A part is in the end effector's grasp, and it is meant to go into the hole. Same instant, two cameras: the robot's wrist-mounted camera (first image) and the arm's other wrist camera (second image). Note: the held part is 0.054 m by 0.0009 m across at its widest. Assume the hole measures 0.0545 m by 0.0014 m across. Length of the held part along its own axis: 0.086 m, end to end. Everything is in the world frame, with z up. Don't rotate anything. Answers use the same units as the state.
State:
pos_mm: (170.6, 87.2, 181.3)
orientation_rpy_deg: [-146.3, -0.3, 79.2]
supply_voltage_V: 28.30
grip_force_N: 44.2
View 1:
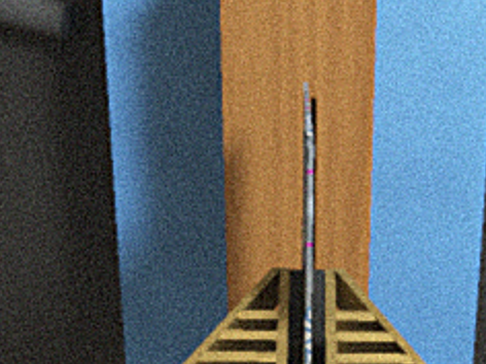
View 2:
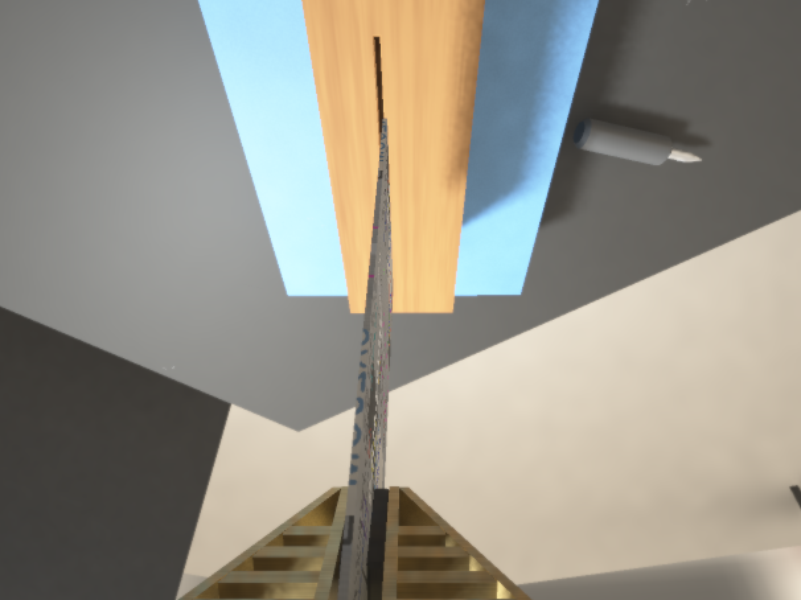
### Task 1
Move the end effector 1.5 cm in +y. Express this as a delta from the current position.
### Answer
(0.0, 15.0, 0.0)
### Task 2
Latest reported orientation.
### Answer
[-146.3, -0.3, 79.2]
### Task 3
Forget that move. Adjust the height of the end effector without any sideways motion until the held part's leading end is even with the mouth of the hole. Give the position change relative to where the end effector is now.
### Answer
(0.0, 0.0, -24.1)
